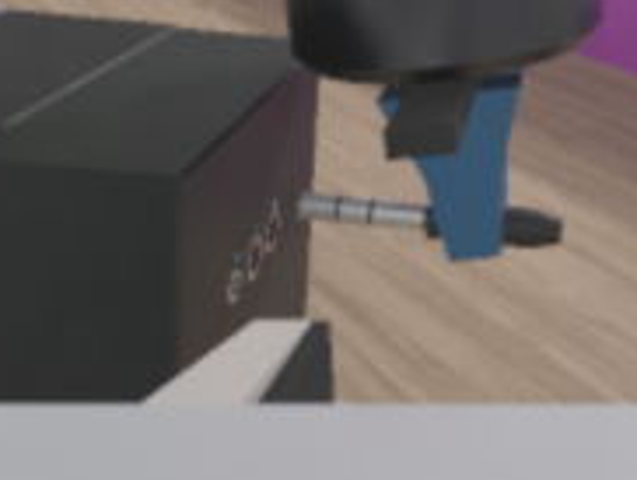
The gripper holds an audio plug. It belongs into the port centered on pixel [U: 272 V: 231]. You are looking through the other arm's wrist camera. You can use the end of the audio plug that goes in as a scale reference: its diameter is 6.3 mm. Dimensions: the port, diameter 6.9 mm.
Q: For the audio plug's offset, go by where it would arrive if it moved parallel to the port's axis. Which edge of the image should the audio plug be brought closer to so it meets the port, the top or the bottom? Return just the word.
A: bottom
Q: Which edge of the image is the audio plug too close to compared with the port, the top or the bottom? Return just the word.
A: top
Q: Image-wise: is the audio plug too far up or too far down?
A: Too far up
